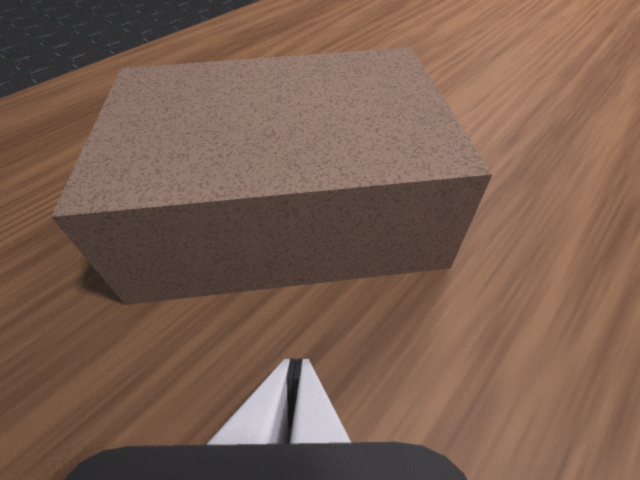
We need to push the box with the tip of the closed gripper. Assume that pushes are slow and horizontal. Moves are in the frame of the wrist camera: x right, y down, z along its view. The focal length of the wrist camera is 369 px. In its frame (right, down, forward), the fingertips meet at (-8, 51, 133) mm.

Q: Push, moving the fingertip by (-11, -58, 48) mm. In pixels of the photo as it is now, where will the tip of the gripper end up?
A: (280, 225)

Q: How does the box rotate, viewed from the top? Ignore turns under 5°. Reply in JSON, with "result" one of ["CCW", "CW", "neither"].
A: {"result": "neither"}

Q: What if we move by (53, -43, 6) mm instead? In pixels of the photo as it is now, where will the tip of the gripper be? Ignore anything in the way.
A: (439, 261)

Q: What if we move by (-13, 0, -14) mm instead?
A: (255, 398)
